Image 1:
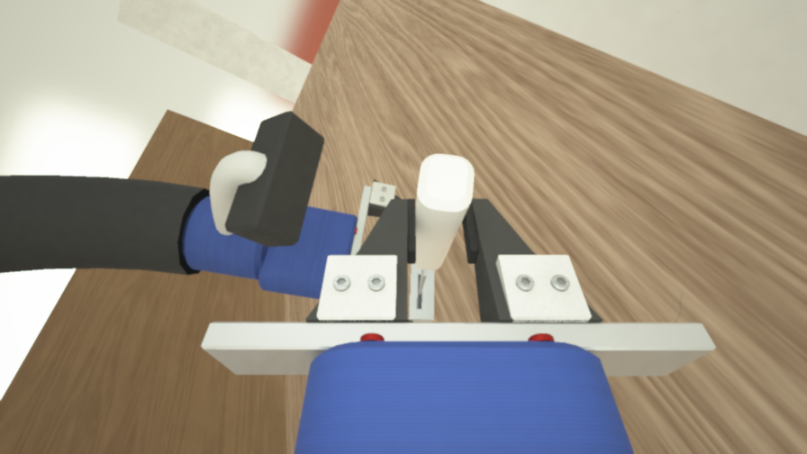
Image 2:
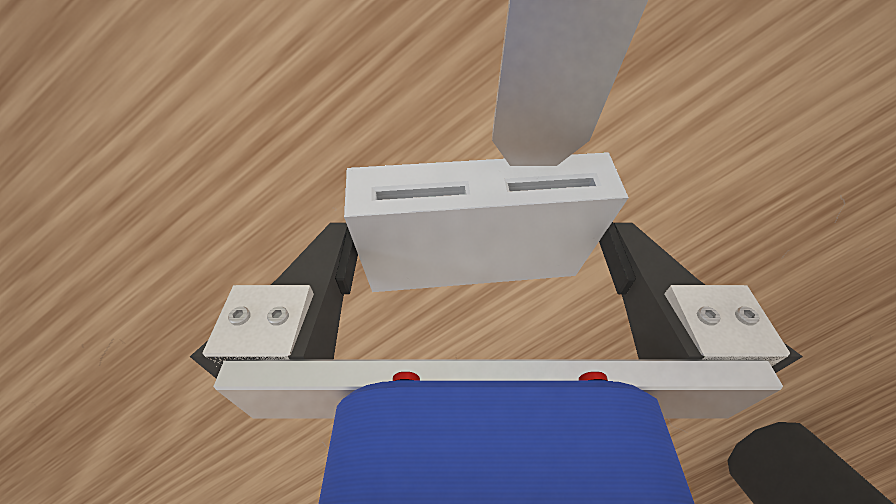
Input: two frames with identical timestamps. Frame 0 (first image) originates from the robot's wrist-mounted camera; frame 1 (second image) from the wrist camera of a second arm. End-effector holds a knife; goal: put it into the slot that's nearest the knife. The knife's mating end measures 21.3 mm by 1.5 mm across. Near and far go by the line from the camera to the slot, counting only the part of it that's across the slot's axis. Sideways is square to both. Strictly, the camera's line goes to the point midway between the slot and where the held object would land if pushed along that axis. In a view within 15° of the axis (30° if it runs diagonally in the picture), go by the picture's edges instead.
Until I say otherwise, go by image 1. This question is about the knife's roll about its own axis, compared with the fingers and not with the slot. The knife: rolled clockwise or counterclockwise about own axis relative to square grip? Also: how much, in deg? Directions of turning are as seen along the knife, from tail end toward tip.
8° clockwise
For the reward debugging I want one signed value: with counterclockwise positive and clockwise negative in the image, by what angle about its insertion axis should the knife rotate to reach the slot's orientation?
5°
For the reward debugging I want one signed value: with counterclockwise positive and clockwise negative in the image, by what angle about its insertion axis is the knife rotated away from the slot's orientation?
-5°
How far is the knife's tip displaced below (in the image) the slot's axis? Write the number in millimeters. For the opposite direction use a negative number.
-6.4
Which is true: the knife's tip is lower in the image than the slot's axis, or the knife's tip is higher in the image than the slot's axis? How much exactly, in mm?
6.4 mm higher
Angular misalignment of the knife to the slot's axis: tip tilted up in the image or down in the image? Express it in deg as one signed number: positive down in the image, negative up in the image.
1
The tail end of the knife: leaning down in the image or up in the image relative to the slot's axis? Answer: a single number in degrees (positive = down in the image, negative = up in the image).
-1
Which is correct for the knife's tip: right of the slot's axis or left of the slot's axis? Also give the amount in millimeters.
0.5 mm right
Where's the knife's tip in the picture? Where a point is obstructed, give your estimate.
(421, 279)
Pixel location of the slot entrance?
(420, 291)
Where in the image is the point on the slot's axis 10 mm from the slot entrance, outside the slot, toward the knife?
(420, 288)
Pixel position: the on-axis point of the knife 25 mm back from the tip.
(423, 271)
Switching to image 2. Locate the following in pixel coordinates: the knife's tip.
(533, 164)
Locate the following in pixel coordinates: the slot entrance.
(552, 182)
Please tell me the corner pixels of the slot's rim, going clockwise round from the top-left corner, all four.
(508, 180), (594, 175), (597, 183), (510, 189)
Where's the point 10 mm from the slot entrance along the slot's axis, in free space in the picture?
(563, 153)
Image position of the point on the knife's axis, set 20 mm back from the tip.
(553, 89)
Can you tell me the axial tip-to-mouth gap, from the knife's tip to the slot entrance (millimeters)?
6.5
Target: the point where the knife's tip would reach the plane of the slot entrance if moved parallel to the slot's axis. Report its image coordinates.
(527, 183)
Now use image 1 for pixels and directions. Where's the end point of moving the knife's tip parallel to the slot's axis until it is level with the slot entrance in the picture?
(420, 281)
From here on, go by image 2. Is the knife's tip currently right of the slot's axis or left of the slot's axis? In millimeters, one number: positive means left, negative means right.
5.8
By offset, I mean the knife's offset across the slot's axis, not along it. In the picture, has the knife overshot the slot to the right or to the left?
It has overshot to the left.
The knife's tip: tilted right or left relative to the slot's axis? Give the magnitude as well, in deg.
1° right
